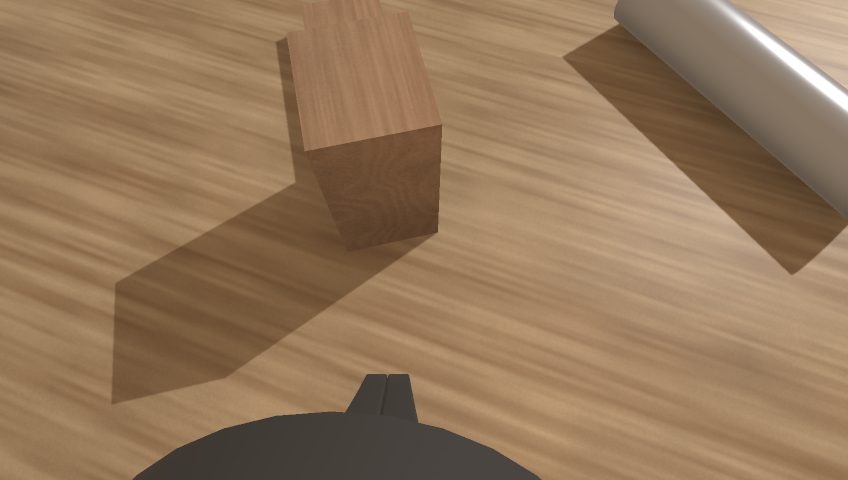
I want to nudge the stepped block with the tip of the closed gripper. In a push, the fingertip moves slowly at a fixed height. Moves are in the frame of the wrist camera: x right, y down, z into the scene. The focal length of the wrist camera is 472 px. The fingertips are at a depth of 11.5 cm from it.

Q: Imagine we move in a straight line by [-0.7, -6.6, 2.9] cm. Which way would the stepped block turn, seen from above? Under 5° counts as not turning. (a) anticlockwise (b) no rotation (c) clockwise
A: b

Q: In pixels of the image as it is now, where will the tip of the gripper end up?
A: [372, 137]
